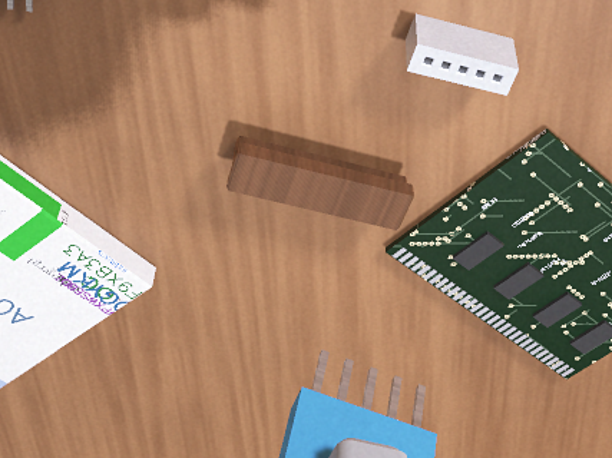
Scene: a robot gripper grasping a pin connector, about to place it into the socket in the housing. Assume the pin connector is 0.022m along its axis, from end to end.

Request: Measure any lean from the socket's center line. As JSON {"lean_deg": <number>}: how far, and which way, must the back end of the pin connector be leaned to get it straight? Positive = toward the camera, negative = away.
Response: {"lean_deg": -2.9}

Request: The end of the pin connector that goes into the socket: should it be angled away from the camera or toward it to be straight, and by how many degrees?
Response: Toward the camera, 2.9°

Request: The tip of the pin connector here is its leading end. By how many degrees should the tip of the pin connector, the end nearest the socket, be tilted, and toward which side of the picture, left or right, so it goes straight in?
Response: 7.6° to the left

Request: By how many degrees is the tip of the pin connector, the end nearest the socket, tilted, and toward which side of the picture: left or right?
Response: 7.6° to the right

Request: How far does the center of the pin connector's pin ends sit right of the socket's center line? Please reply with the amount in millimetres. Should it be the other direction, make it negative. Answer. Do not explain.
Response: -17.1

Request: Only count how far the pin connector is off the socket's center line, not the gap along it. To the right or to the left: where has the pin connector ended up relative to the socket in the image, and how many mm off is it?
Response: To the left, 17.1 mm

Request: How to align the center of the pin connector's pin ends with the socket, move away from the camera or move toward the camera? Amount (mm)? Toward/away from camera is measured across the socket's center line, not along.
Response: 5.4 mm away

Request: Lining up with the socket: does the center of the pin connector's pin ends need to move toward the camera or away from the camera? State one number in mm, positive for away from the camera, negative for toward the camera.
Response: 5.4

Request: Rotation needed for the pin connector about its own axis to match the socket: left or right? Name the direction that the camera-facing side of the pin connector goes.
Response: left

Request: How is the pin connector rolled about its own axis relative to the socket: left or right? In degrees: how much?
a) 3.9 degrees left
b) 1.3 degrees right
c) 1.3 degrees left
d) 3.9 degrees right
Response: d
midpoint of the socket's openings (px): (462, 70)
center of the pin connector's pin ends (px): (372, 370)
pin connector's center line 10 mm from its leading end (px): (362, 429)
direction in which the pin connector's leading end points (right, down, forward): [0.11, -0.58, 0.81]

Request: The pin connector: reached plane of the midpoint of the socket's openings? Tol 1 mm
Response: no
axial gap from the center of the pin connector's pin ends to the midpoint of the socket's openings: 76.6 mm
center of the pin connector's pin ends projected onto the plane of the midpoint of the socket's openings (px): (371, 52)
